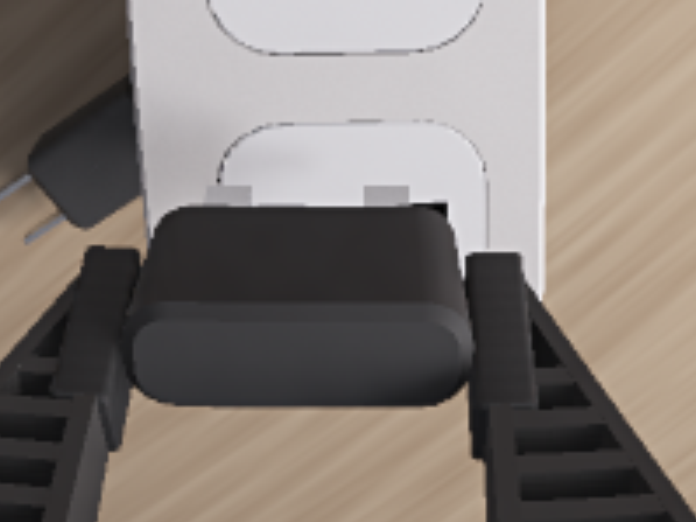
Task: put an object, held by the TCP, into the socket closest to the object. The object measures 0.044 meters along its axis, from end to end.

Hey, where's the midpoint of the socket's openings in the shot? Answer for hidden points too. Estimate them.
(352, 219)
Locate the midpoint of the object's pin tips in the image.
(308, 197)
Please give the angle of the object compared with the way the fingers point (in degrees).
18°
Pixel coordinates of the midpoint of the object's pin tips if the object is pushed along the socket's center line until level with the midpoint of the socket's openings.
(313, 154)
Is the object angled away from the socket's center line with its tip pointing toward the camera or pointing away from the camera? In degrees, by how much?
0°
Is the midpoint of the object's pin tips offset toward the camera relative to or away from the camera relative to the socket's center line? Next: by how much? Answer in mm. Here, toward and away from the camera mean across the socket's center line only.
Toward, 10.7 mm
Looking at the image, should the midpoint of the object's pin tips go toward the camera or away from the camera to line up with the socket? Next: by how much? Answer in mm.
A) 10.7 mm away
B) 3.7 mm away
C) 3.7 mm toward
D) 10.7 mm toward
A
